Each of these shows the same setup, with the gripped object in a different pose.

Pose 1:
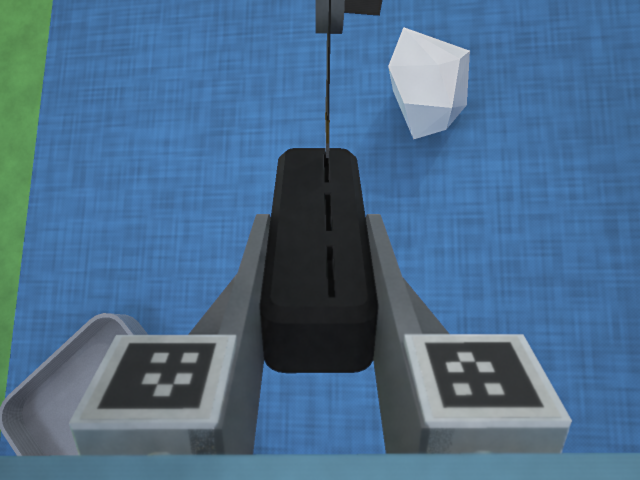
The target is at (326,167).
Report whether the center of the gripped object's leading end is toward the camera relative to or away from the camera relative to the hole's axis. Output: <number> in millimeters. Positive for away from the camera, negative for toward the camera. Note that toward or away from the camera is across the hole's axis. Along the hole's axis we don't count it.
0
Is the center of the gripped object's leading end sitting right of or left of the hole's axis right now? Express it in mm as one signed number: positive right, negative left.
0
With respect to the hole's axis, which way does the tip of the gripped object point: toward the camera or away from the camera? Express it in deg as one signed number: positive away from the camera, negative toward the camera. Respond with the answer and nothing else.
0
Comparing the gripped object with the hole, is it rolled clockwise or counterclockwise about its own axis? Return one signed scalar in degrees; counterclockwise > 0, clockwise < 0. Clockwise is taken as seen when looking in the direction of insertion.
0
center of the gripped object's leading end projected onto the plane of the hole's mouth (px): (326,167)

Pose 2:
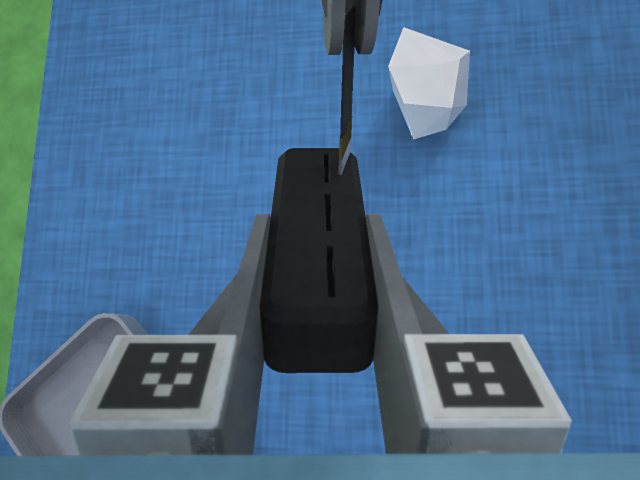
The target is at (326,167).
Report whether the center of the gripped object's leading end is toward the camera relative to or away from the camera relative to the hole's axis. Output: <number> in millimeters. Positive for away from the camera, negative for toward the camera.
-1
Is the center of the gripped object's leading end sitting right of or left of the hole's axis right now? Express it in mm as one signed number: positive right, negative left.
5
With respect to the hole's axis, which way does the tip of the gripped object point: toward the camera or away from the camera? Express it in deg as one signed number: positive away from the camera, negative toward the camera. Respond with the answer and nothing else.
-2
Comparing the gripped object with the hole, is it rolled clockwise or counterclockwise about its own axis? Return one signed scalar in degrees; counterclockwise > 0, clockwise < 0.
-12
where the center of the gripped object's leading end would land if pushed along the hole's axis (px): (344,168)

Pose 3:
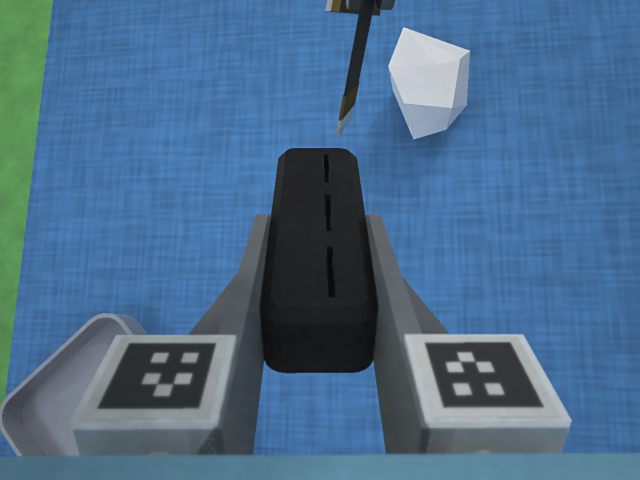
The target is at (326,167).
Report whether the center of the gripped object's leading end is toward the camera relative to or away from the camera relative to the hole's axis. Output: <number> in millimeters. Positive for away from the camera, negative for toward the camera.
-2
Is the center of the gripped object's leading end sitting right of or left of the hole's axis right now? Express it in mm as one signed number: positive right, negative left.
4
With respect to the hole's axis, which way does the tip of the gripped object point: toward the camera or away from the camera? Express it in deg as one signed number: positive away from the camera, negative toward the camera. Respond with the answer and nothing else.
-4
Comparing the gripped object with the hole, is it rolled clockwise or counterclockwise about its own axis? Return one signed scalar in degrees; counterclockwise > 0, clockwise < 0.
-16
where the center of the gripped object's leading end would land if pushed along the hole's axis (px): (342,170)

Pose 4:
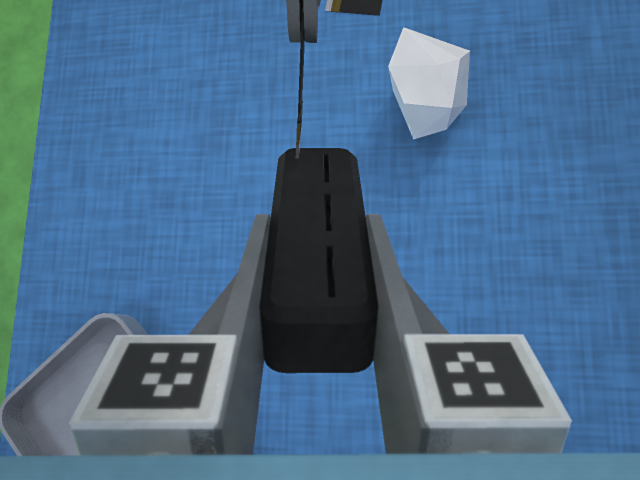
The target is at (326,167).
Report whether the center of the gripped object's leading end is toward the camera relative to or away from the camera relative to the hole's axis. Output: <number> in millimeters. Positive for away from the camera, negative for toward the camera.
8
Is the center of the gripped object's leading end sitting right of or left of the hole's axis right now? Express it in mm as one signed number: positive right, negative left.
-8
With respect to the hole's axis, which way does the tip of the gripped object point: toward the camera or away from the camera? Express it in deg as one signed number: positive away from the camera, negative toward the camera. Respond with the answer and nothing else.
0
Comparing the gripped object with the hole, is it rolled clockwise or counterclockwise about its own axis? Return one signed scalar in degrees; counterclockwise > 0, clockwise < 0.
-2
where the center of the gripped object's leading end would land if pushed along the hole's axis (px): (298,154)

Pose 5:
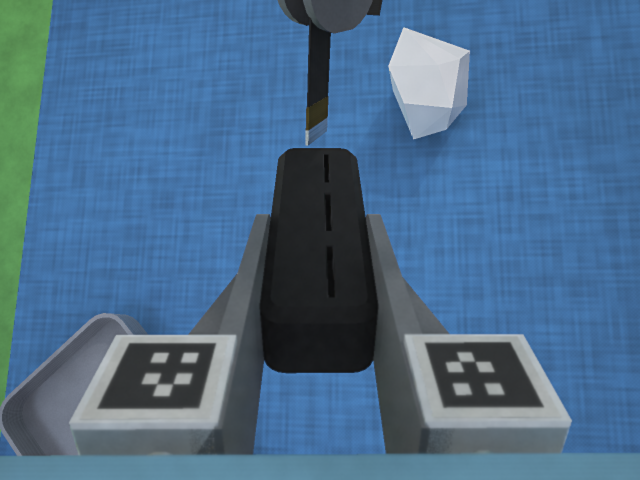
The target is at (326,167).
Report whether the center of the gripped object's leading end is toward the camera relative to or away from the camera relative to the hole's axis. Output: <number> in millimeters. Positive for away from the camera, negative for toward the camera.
6
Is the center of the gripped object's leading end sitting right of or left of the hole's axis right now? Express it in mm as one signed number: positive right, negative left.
-3
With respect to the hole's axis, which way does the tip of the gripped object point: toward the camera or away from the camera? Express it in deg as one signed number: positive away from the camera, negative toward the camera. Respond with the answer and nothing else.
-9
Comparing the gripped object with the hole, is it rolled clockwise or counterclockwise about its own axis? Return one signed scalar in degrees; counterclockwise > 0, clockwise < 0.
-19
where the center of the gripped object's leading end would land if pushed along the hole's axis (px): (316,157)

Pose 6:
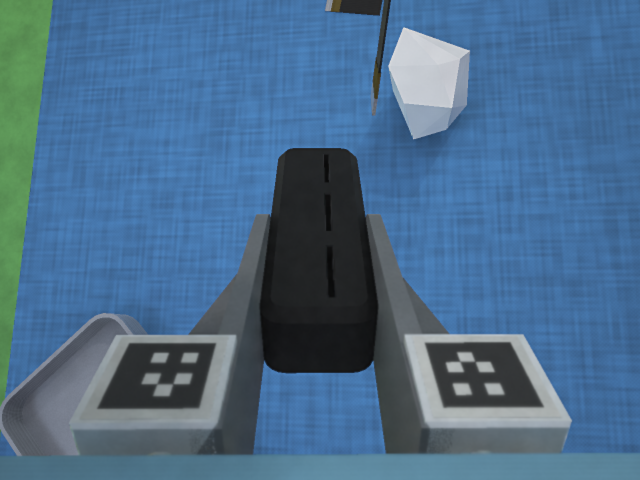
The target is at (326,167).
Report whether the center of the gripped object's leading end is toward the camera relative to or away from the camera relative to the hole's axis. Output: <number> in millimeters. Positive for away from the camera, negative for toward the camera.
0
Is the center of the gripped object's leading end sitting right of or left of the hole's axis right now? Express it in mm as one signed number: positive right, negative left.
11
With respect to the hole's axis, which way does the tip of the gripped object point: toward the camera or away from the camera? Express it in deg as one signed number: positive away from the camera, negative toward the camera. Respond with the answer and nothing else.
-4
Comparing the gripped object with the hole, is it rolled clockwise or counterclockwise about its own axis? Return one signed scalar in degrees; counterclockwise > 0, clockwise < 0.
-4
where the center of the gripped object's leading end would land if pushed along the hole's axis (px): (368,168)

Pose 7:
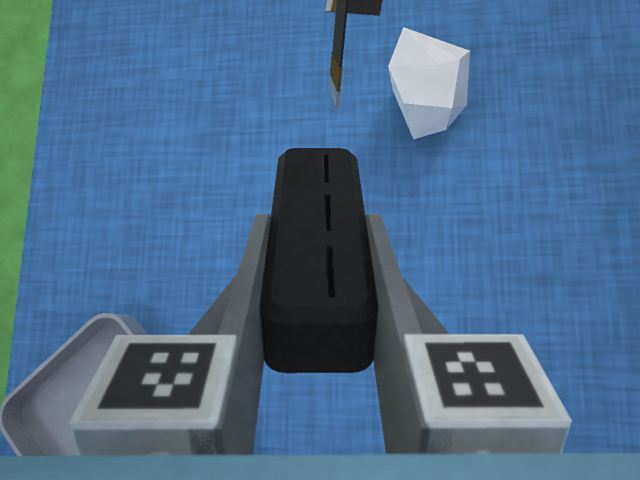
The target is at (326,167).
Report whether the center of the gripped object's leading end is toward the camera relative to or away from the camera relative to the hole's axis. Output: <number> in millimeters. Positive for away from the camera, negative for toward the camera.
6
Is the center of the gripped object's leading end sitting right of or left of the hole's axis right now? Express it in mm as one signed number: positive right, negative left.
1
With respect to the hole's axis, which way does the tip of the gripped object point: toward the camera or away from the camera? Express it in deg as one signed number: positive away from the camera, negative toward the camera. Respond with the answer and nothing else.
-3
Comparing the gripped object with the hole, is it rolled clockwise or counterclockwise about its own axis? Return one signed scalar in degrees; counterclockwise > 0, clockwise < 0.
5
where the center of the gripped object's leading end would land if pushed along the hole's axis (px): (332,157)

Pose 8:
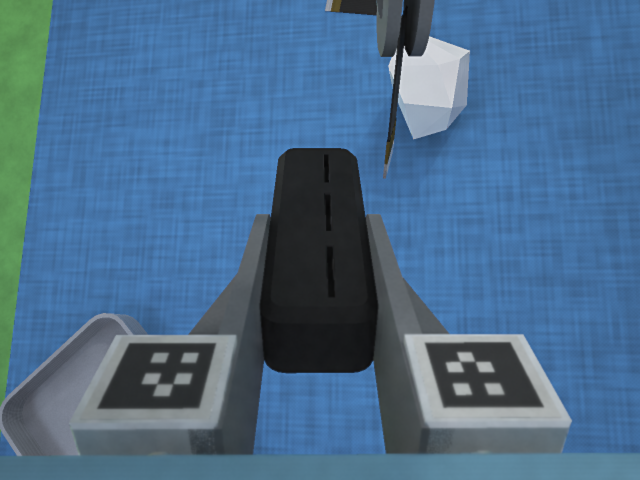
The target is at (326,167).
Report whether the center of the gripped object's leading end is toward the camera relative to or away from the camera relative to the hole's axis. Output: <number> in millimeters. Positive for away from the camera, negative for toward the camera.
-2
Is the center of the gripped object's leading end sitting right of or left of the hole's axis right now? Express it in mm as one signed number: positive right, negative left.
16
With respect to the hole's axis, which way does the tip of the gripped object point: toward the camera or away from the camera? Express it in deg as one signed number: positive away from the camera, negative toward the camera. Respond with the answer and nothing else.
0
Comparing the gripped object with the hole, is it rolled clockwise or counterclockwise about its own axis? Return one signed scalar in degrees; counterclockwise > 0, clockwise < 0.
-13
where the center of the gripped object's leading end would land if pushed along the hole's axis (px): (387,172)
